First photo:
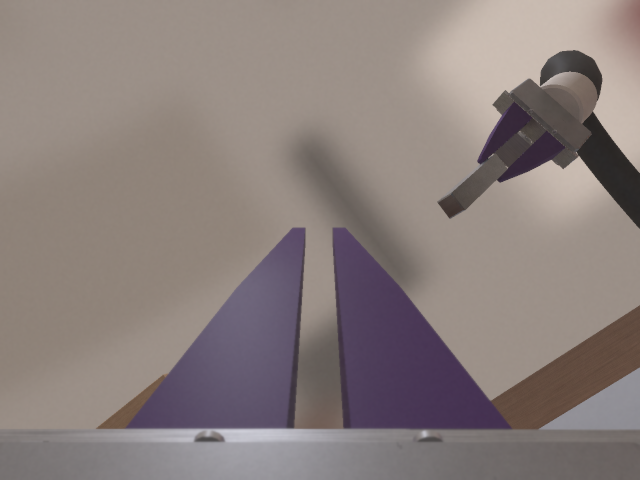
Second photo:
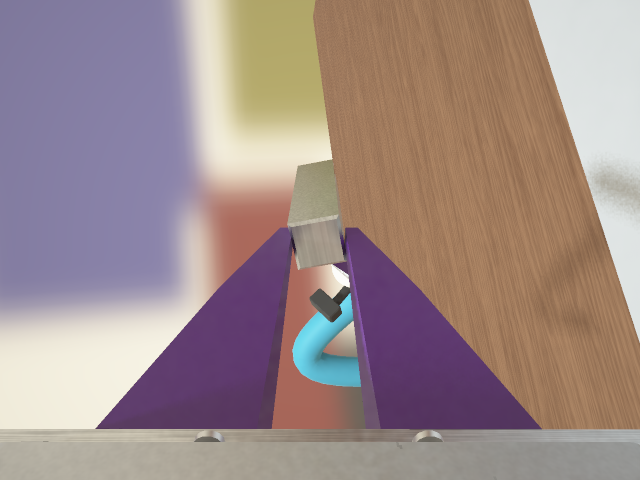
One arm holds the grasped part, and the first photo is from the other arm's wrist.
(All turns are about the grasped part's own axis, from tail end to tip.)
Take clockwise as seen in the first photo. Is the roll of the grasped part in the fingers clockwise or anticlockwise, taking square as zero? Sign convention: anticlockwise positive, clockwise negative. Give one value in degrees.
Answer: -11
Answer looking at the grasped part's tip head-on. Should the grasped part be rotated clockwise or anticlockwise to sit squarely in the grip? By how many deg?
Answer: Anticlockwise, 11 deg
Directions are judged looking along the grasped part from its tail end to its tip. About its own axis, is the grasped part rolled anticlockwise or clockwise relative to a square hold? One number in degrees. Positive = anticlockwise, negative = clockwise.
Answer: 11
